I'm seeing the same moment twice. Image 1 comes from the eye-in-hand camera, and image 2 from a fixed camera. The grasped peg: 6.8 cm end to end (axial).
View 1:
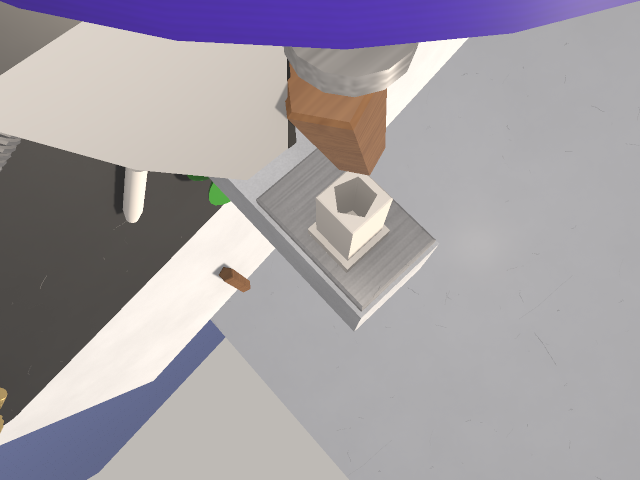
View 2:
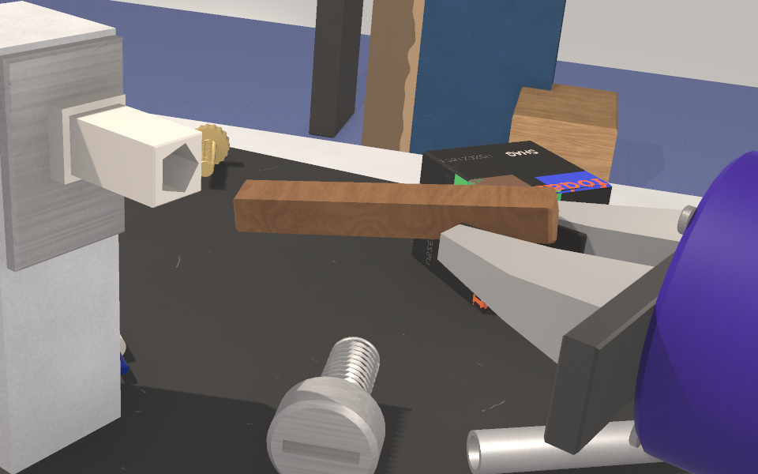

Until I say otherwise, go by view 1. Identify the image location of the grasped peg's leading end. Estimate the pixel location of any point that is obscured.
[358, 151]

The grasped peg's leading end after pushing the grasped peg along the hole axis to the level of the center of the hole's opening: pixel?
[353, 187]

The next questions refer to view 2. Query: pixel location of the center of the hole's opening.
[179, 169]

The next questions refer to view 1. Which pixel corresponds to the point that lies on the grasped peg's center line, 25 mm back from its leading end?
[352, 136]

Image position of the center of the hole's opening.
[354, 197]

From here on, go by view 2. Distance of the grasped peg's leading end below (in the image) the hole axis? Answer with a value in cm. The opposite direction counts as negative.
+0.3

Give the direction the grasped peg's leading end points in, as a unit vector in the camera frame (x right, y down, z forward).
[-0.96, -0.04, 0.29]

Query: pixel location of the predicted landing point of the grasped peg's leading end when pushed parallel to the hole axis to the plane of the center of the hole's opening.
[173, 181]

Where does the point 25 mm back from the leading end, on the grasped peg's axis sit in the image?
[350, 211]

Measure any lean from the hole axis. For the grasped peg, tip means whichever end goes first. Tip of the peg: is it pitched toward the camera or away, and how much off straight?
Toward, 12°

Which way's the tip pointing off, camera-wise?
Toward the camera.

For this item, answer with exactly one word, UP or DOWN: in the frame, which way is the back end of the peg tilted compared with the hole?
UP

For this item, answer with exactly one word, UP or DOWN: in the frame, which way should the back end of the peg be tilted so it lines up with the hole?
DOWN

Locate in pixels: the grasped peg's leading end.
[242, 208]

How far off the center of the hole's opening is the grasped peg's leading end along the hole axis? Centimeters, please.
2.1 cm

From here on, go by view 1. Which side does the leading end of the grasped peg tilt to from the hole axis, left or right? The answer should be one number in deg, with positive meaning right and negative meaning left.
+4

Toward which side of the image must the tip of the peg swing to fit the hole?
Left

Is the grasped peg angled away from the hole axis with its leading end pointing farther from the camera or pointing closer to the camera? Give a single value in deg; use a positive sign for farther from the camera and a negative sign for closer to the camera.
+21
